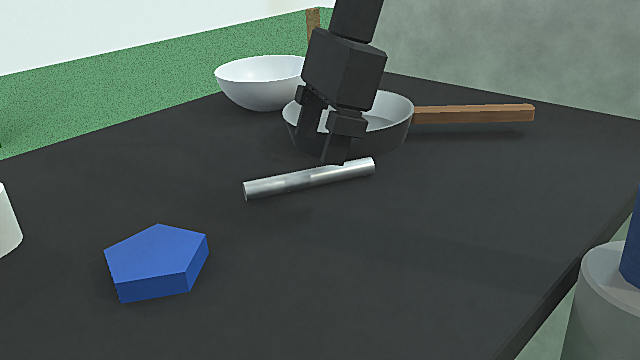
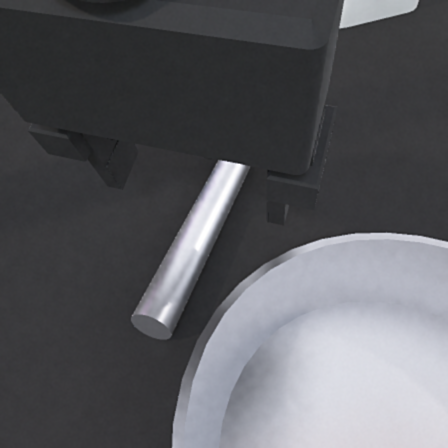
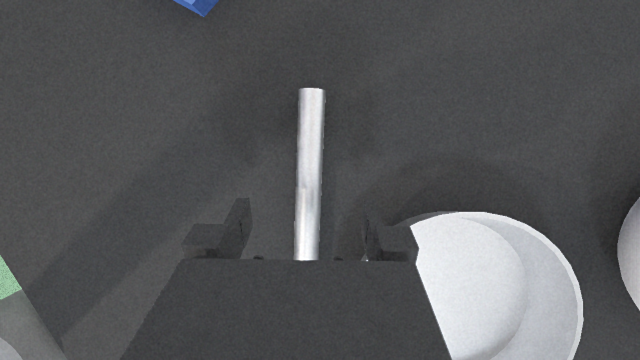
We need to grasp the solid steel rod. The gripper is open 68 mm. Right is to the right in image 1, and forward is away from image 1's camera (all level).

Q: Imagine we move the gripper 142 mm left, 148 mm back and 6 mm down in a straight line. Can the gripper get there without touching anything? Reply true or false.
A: true
